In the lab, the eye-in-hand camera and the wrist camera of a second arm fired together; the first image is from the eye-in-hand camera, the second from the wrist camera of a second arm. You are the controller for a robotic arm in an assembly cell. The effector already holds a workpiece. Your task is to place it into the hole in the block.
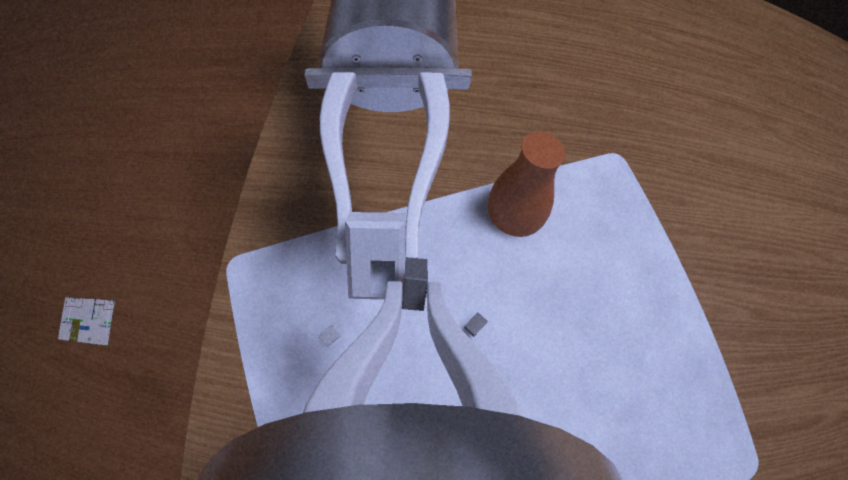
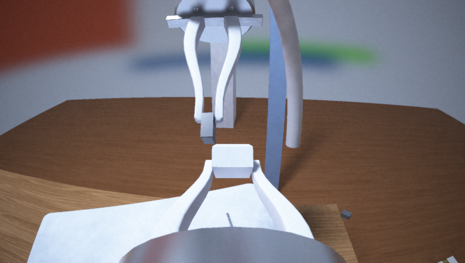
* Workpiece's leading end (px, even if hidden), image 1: [414, 272]
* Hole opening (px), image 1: [382, 277]
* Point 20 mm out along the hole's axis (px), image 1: [379, 297]
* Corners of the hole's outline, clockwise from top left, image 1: [370, 260], [394, 261], [395, 293], [371, 293]
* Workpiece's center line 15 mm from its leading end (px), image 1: [414, 289]
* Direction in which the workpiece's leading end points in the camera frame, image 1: [-0.01, -0.37, 0.93]
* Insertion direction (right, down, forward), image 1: [-0.01, -0.34, 0.94]
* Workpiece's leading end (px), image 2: [208, 140]
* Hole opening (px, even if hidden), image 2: [227, 153]
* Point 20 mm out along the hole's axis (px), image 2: [228, 129]
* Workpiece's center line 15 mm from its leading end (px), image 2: [208, 122]
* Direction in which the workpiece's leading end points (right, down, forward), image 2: [0.00, 0.92, -0.39]
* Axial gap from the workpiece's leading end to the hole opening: 8.2 mm
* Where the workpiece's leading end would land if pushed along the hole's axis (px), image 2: [207, 151]
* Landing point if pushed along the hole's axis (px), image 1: [415, 265]
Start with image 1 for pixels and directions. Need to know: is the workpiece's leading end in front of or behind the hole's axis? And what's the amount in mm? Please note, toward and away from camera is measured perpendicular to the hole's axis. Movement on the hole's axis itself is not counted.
7.6 mm in front
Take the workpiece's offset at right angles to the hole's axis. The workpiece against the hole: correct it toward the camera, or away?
away
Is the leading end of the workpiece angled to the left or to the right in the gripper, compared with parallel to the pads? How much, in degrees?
0°
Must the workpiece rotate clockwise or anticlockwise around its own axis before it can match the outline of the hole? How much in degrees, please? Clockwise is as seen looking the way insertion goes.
5° anticlockwise
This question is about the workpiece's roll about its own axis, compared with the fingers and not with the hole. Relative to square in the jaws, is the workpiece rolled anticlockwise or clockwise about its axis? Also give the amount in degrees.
5° clockwise
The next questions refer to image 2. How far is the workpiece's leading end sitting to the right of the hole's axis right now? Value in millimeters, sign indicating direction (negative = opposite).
-14.8
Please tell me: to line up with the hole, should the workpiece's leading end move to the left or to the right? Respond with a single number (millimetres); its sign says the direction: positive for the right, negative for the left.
14.8
